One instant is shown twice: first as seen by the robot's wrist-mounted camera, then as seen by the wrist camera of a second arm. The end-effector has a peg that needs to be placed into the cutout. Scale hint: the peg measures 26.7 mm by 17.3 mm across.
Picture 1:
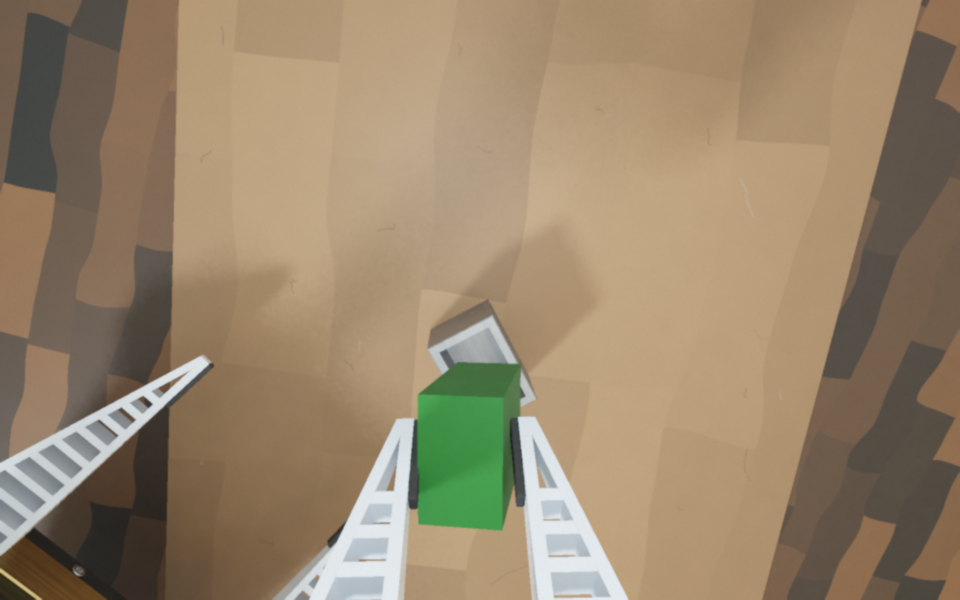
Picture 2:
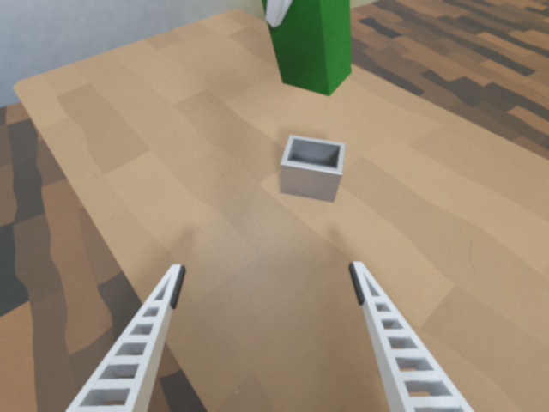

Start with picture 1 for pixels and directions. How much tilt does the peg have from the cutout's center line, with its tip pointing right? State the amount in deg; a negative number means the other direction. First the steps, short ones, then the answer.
Tip at (488,411)
30 mm back along its center line: (469,444)
If it were straight, that would be at (496,466)
The difference has a component of 23.5 px left
At about 4.55 px/mm, that's 23.5 / 4.55 = 5.2 mm
Its rear end leans asin(5.2 / 30) = 10° that way, so its tip points right
=> +10

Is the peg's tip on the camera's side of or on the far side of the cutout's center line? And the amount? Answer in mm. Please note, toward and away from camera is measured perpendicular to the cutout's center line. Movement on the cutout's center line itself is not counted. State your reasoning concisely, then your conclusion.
Picture 1: tip at (488,411), cutout at (483,374)
Picture 2: tip at (315,78), cutout at (314,152)
Let g be the gap along the axis, d the offset away from picture 1's camera, and s the offset to the right in picture 1
s ≈ 0.1 mm
In picture 1 it looks 10.1 mm out along the axis: 0.34 g + 0.94 d = 10.1
In picture 2 it looks 33.5 mm out along the axis: 0.73 g - 0.26 d + 0.63 s = 33.5
Solving: g = 44.0 mm, d = -5.2 mm
=> camera's side, 5.2 mm

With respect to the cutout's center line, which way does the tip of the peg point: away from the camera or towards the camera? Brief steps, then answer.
Tip at (488,411)
30 mm back along its center line: (469,444)
If it were straight, that would be at (496,466)
The difference has a component of 22.7 px towards the camera
At about 4.18 px/mm, that's 22.7 / 4.18 = 5.4 mm
Its rear end leans asin(5.4 / 30) = 10° that way, so its tip points away from the camera
=> away

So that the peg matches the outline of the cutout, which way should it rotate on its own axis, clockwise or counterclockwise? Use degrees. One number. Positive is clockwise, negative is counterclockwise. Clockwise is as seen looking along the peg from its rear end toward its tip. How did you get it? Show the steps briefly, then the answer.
Across its tip, its midline runs from (457,410) to (520,413)
Matched to the cutout, that would run from (460,424) to (517,398)
So it's rolled about 27° clockwise
=> -27
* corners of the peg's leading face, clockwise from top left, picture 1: (457,361), (520,363), (520,461), (457,458)
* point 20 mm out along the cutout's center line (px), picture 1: (486,396)
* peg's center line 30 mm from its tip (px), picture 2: (305,5)
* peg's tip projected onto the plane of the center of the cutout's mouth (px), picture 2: (306,149)
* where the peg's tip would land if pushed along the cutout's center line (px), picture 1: (481,361)

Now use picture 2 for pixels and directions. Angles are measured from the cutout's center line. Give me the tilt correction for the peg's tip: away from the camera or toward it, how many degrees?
Toward the camera, 5°

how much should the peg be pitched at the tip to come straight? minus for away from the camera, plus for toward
+5°
